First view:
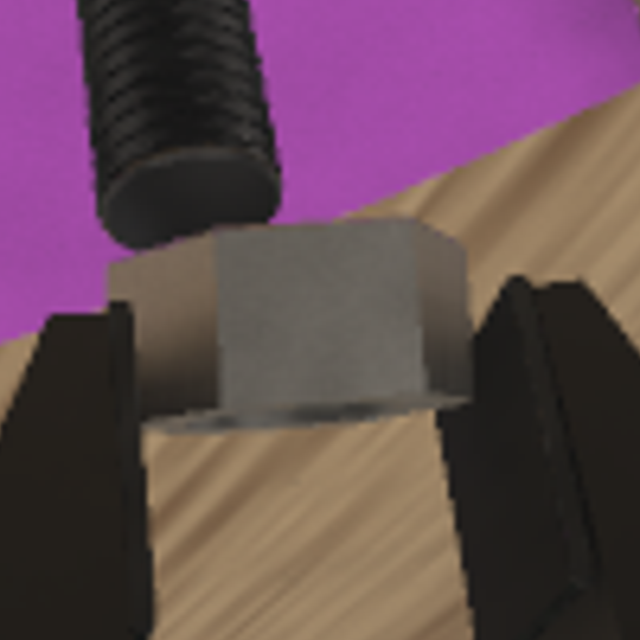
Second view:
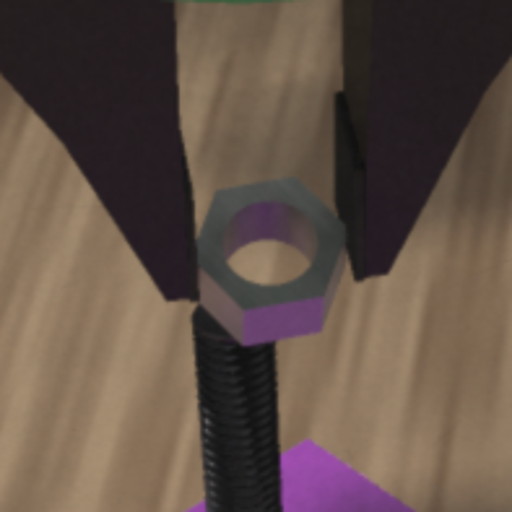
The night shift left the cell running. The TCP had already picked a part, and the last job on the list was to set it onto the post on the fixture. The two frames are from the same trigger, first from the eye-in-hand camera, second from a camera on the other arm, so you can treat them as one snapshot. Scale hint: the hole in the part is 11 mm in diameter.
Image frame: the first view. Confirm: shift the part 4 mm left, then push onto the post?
Not yet. Tilt the part's back end 6 degrees right and 24 degrees to the near side, pivoting on its leading end. Then make that move, and guide it straight on.

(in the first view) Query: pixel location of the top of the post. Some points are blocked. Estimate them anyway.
(192, 210)

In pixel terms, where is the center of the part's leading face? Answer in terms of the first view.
(287, 252)

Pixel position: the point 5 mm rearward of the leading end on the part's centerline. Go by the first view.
(293, 348)

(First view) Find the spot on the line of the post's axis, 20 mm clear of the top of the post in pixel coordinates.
(237, 558)

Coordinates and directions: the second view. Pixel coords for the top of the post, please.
(233, 312)

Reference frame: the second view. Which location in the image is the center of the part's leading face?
(268, 281)

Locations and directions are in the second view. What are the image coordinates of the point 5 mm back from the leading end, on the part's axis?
(269, 258)

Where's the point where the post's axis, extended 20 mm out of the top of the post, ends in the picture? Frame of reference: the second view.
(224, 167)

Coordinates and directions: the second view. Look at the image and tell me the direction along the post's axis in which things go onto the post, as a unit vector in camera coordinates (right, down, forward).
[0.06, 0.69, 0.72]

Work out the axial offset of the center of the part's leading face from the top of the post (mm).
3

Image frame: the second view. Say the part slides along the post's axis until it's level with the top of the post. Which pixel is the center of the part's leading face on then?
(269, 305)

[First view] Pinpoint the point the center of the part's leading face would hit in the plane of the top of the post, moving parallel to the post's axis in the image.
(277, 199)

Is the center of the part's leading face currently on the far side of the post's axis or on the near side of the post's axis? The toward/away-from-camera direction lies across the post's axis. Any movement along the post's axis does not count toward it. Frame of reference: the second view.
Far side

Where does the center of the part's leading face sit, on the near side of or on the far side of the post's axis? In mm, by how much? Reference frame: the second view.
1 mm to the far side
